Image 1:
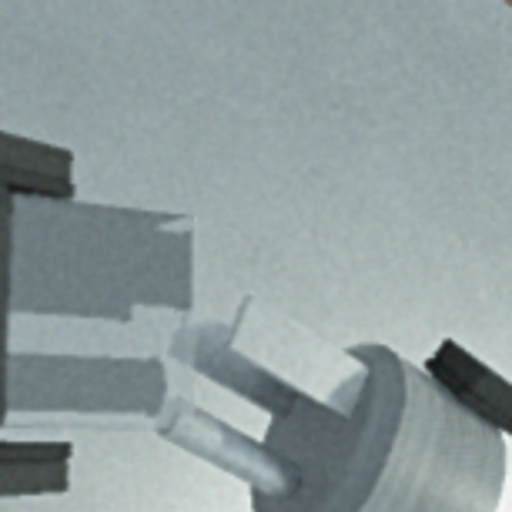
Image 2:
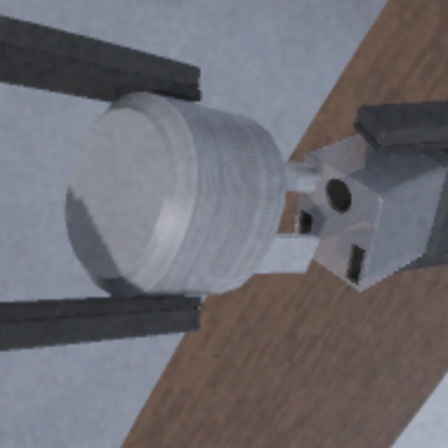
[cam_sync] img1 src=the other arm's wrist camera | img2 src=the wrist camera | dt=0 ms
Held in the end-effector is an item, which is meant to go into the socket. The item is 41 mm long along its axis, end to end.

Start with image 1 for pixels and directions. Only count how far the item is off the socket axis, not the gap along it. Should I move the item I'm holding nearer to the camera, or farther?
I should move it nearer.

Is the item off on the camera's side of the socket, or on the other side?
the other side

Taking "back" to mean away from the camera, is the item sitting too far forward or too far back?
too far back

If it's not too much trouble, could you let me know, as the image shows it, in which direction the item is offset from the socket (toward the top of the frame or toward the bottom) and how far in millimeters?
Toward the bottom of the frame, 4 mm

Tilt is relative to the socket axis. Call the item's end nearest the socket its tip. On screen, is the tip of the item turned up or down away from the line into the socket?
up

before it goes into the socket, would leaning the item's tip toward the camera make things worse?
no

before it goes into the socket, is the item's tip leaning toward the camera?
no
